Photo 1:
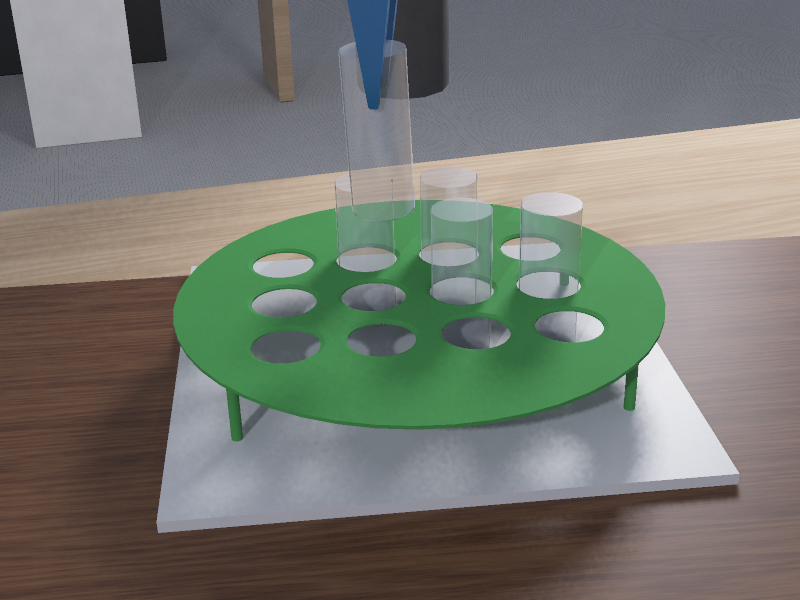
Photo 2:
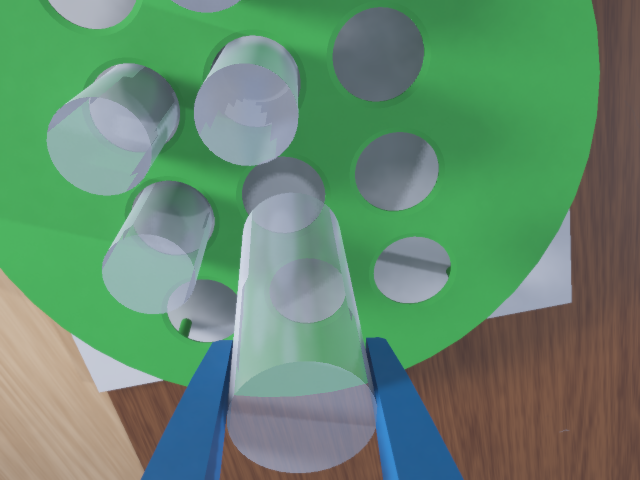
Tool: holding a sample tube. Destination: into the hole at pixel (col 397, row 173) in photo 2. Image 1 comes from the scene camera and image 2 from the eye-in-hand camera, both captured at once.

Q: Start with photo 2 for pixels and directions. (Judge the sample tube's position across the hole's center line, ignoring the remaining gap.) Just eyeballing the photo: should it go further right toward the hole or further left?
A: It should go further right.
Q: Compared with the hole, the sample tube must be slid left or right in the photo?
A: Right
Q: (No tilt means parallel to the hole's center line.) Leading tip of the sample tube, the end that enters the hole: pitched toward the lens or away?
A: Toward the lens
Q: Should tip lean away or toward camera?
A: away
